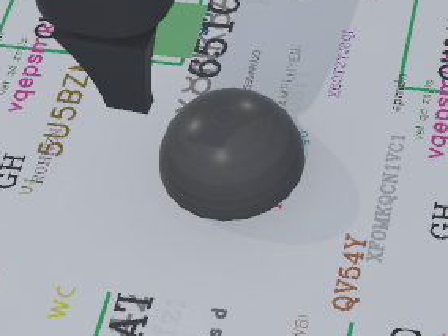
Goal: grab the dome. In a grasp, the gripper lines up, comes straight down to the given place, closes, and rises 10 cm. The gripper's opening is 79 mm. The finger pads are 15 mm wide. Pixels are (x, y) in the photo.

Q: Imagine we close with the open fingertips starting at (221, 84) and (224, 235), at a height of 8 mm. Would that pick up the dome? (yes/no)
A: yes
